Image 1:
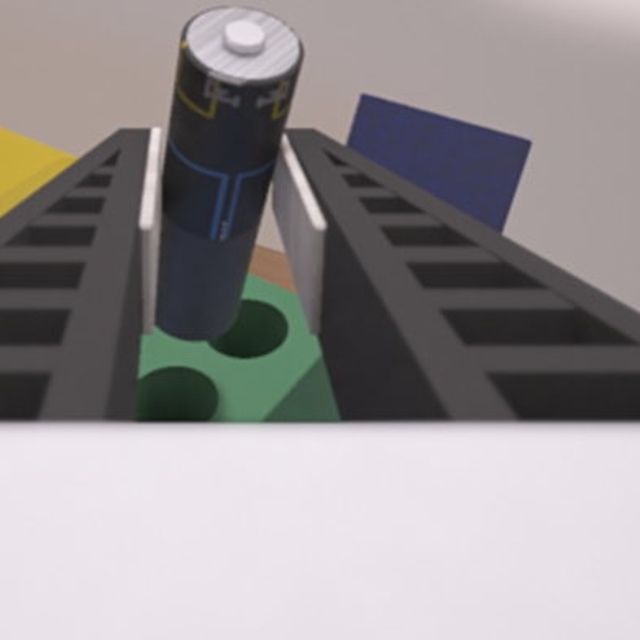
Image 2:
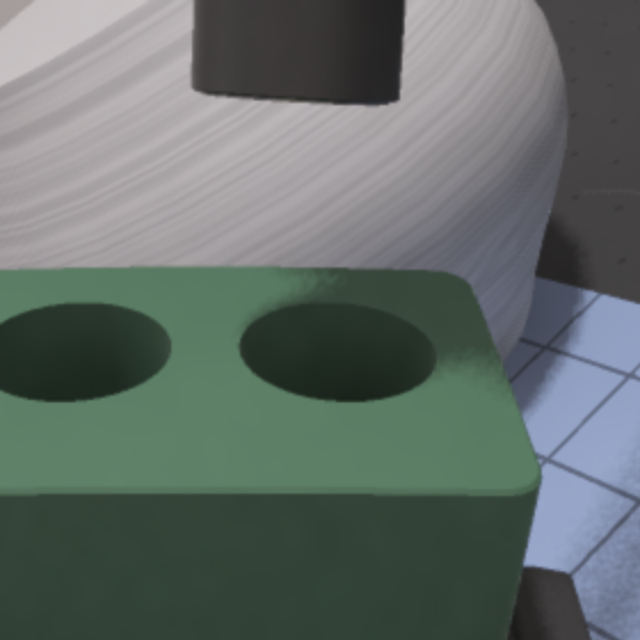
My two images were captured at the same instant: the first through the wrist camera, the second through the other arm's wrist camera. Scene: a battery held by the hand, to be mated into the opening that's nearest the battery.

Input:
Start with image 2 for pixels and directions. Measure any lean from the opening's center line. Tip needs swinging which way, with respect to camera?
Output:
Away from the camera.
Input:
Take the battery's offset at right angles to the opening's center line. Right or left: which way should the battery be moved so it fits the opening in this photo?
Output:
right
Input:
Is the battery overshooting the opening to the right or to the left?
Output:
left
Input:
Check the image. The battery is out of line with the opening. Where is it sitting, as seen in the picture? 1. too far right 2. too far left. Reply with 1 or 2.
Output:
2
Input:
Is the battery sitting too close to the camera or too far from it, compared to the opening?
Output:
Too far
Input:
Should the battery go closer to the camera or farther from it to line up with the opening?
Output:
Closer
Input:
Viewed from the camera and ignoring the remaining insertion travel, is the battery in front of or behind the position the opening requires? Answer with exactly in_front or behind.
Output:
behind
